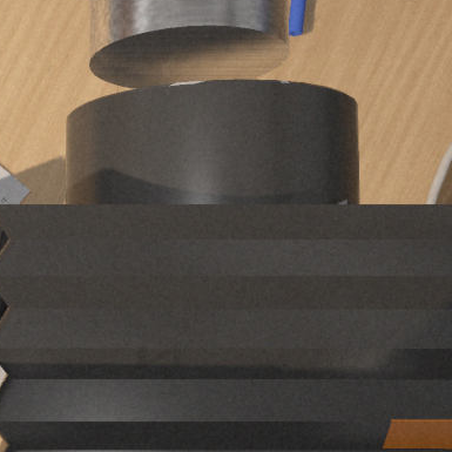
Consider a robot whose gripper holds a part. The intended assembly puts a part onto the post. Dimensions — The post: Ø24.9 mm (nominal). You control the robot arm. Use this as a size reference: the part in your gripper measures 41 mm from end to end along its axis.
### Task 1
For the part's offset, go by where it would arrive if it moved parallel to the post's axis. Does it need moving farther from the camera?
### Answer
No.

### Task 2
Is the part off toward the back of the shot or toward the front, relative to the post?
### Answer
Toward the back

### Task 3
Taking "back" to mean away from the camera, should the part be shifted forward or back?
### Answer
forward

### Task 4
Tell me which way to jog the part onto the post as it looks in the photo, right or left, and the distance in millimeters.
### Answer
Left, 2.1 millimeters
